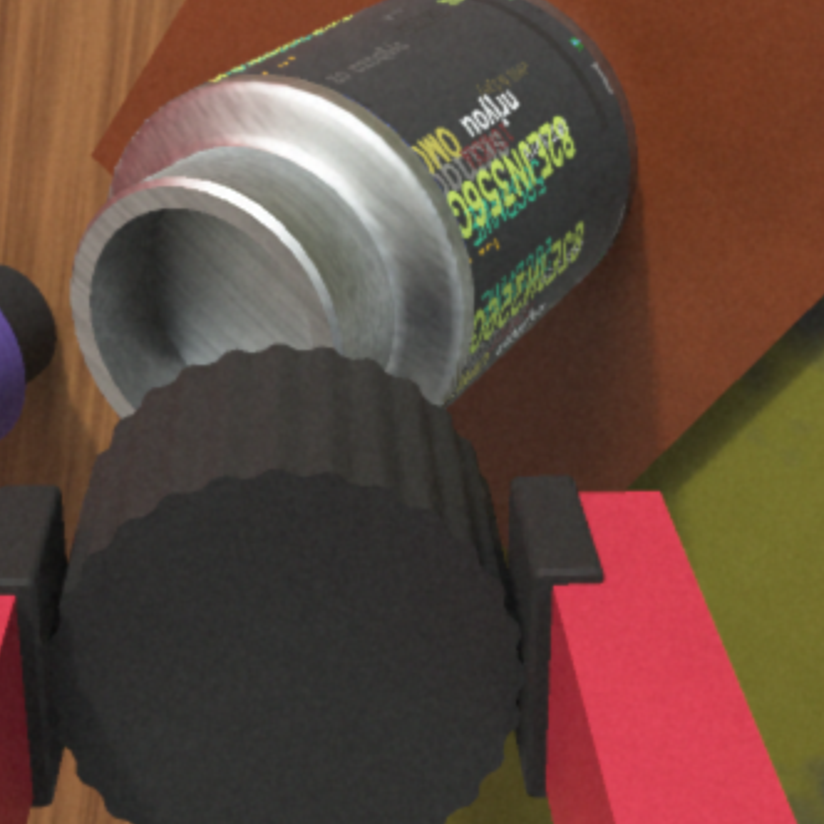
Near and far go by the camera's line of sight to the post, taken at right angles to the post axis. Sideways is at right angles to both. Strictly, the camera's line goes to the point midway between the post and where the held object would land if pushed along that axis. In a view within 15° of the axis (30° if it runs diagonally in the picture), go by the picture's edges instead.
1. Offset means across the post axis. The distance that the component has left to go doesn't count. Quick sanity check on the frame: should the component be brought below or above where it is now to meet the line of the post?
Above
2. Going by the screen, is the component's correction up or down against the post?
The correction is up on the screen.
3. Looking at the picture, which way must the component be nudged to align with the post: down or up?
Up
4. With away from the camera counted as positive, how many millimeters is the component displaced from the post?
-8 mm
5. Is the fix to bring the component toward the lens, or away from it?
Away from the lens, 8 mm.
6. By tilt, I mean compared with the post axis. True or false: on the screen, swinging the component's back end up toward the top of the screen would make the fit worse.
False
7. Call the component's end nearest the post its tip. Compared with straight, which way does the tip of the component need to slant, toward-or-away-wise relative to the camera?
Toward the camera
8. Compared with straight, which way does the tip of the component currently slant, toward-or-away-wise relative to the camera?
Away from the camera
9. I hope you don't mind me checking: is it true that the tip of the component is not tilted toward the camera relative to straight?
Yes
